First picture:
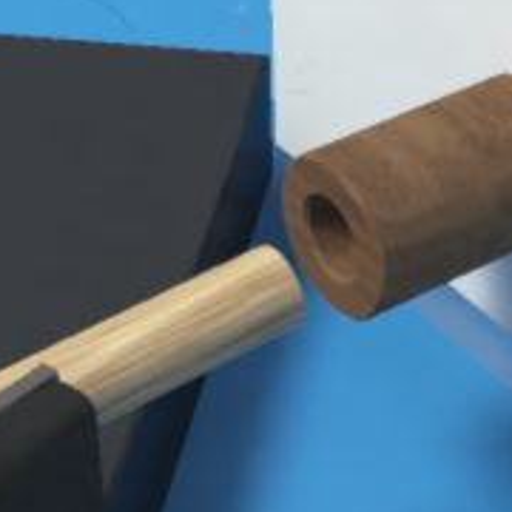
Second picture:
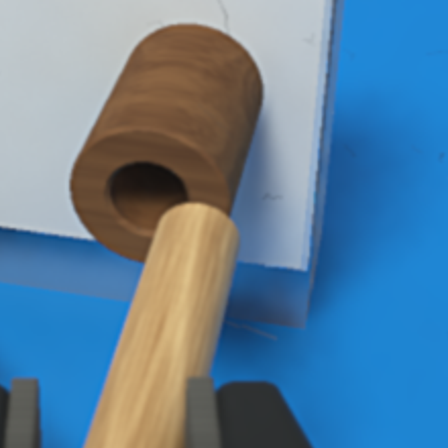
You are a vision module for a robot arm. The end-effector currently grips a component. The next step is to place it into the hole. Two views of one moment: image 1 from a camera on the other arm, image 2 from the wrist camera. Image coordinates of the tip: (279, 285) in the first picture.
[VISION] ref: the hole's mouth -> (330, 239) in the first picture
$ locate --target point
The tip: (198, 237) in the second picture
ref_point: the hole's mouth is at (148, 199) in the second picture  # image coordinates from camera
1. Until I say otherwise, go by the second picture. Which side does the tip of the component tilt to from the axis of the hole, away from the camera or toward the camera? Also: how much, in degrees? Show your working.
If it were straight, the component would be seen about 37° from end-on
It's seen about 39° from end-on
Its rear end leans 39 - 37 = 2° away from the camera, so its tip points toward the camera
So: Toward, 2 degrees
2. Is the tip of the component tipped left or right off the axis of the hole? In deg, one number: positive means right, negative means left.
-1
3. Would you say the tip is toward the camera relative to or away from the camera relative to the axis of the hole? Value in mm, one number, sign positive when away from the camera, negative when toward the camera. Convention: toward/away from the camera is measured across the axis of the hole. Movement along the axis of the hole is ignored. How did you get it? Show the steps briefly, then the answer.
The second picture: tip at (198, 237), hole at (148, 199)
The first picture: tip at (279, 285), hole at (330, 239)
Let g be the gap along the axis, d the offset away from the second picture's camera, and s the offset to the right in the second picture
s ≈ 6.9 mm
In the second picture it looks 1.8 mm out along the axis: 0.59 g + 0.81 d - 0.03 s = 1.8
In the first picture it looks 6.8 mm out along the axis: 0.89 g + 0.38 d - 0.24 s = 6.8
Solving: g = 12.3 mm, d = -6.4 mm
So: -6.4
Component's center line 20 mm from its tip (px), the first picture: (115, 366)
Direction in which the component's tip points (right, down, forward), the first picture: [0.79, -0.37, 0.48]
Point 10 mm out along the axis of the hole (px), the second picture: (128, 247)
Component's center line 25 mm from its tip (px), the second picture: (150, 404)
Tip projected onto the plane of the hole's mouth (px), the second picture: (217, 177)
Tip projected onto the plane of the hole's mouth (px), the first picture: (373, 243)
